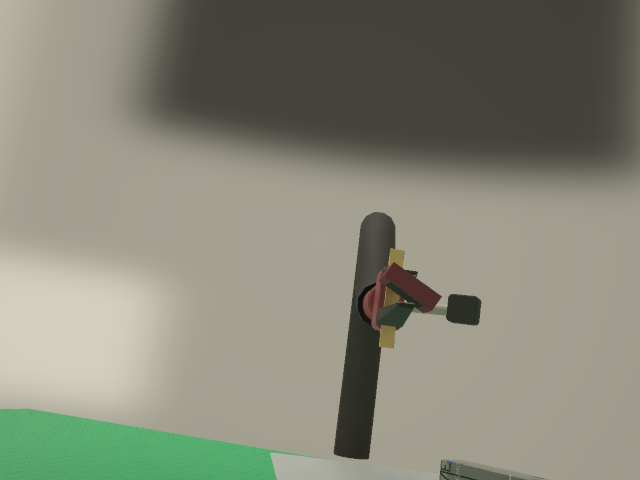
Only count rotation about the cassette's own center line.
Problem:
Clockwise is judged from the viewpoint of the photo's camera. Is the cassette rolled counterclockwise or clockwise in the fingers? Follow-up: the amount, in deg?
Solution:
clockwise, 28°

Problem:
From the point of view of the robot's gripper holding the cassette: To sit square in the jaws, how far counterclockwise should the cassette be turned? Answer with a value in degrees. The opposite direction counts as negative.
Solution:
-28
